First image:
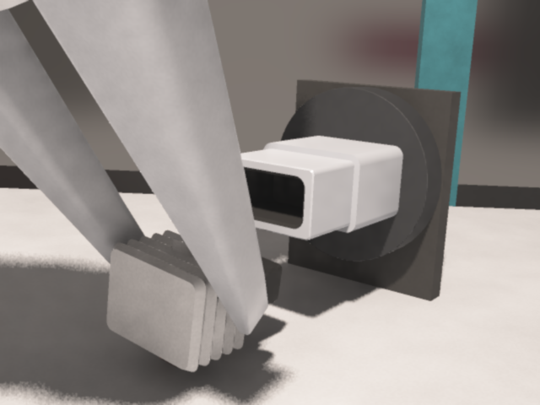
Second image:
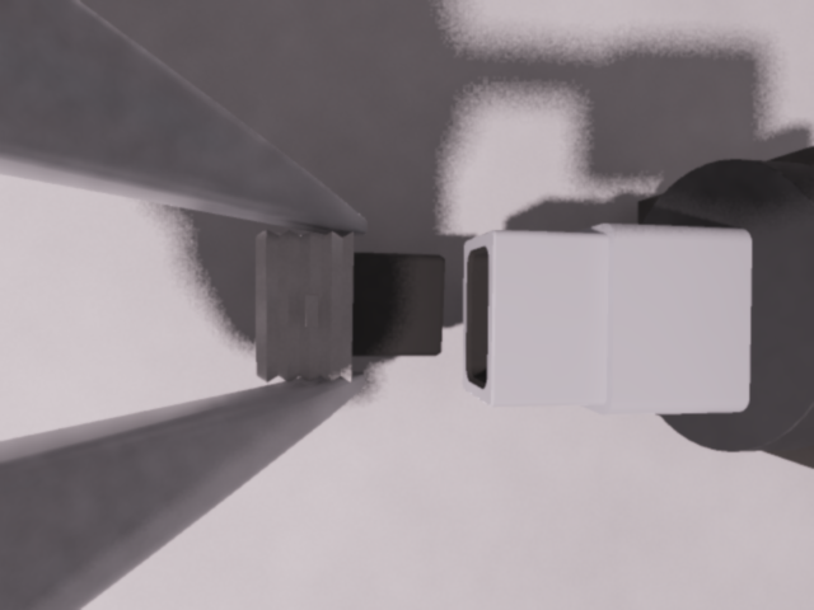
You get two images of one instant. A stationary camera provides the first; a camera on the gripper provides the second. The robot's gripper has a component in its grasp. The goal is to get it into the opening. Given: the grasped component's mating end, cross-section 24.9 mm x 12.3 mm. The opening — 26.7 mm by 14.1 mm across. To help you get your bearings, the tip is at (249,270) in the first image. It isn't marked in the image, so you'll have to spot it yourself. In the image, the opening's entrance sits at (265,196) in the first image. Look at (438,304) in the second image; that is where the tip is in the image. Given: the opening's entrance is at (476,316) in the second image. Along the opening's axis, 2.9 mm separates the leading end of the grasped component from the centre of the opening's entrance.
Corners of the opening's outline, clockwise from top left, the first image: (232,167), (302,180), (300,227), (230,211)
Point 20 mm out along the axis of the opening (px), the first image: (222,207)
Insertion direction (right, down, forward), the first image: [0.60, -0.16, 0.78]
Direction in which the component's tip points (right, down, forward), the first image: [0.60, -0.16, 0.78]
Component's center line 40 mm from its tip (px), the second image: (275,302)
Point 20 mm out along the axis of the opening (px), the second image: (380,316)
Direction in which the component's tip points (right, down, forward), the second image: [0.99, 0.01, 0.16]
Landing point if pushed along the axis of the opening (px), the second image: (449,304)
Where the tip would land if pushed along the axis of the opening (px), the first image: (255,268)
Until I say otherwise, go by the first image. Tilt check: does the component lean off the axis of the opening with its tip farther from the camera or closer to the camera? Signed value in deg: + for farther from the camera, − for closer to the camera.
0.0
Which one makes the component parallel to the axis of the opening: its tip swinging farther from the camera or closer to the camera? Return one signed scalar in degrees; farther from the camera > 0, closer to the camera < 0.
0.0
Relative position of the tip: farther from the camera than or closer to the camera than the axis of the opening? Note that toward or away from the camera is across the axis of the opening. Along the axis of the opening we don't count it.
Farther
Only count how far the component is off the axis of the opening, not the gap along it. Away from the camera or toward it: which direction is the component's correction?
Toward the camera.
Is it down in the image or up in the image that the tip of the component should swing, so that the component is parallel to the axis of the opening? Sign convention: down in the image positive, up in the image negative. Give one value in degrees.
0.0
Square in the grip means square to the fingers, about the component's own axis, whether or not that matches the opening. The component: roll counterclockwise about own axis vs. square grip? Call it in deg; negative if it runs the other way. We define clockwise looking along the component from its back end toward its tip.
-5.3
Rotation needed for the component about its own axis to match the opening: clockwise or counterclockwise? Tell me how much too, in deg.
Counterclockwise, 6.1°
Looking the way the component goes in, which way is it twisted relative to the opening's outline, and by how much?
Clockwise, 6.1°
